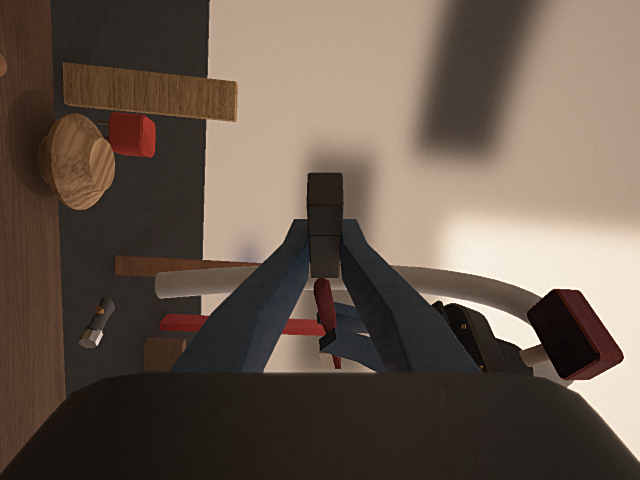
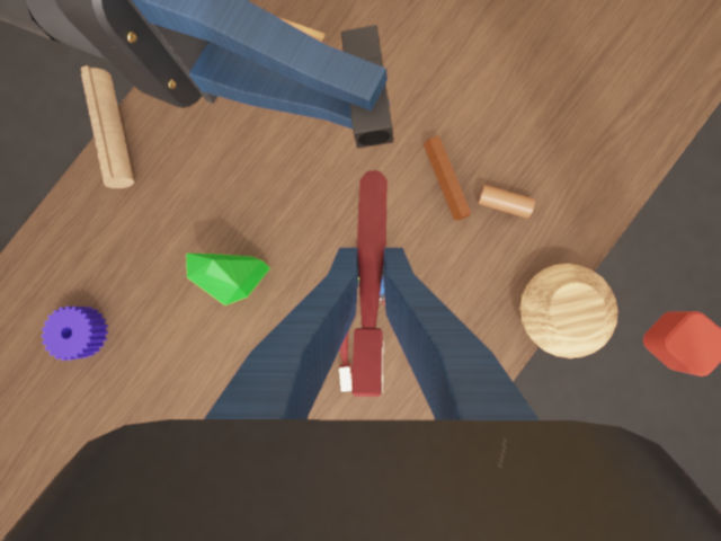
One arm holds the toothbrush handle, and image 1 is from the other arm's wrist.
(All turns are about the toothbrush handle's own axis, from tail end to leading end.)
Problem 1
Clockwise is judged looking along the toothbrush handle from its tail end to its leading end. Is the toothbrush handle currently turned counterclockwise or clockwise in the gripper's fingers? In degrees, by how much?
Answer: counterclockwise, 9°
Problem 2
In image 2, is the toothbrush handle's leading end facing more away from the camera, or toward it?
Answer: away
